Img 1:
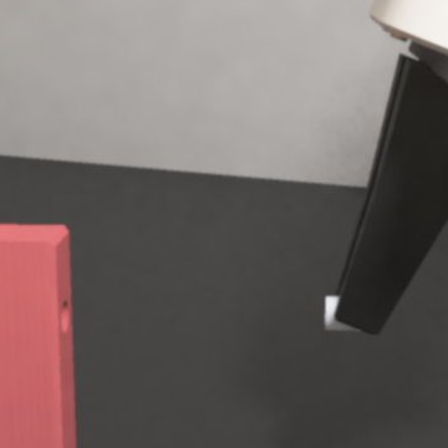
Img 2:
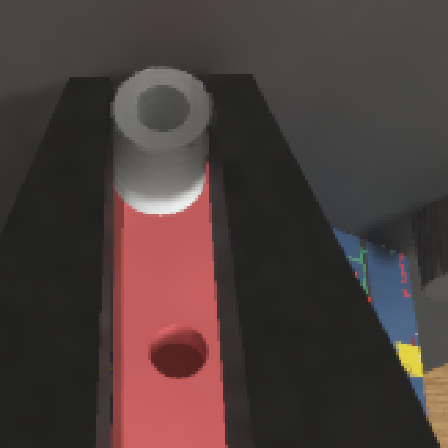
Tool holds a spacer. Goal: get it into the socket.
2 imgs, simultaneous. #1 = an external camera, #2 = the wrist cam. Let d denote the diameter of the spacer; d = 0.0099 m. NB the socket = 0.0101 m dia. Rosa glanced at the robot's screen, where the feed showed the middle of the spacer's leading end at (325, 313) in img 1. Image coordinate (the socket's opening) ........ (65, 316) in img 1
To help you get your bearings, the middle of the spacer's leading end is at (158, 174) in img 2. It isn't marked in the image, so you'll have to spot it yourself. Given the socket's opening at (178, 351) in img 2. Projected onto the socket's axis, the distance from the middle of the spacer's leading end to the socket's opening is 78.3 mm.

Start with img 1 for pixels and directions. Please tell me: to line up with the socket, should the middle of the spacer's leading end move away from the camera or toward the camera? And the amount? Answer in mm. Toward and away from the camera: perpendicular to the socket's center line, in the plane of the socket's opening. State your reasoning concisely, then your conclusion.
Img 1: tip at (325, 313), socket at (65, 316)
Img 2: tip at (158, 174), socket at (178, 351)
Let g be the gap along the axis, d the offset away from img 1's camera, and s the offset downward in img 1
s ≈ -2.6 mm
In img 1 it looks 77.3 mm out along the axis: 0.98 g + 0.2 d = 77.3
In img 2 it looks -3.7 mm across the axis (right is positive): -0.98 d + 0.18 s = -3.7
Solving: g = 78.2 mm, d = 3.3 mm
Answer: toward, 3.3 mm

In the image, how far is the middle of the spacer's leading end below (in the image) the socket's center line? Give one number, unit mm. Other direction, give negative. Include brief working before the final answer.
Tip at (325, 313), socket at (65, 316)
Gap along the axis ≈ 78.3 mm
Pushed straight in, it lands at (67, 308)
Its miss has a component of 8.5 px up in the image
Scale that way ≈ 3.3 px/mm
Offset = 8.5 / 3.3 = 2.6 mm
Answer: -2.6
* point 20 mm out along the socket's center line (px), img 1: (130, 318)
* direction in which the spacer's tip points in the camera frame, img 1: [-0.99, -0.02, 0.12]
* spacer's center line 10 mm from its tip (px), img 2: (161, 131)
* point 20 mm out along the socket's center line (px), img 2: (181, 318)
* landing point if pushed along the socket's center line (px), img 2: (155, 360)

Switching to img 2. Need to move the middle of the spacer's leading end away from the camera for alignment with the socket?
yes
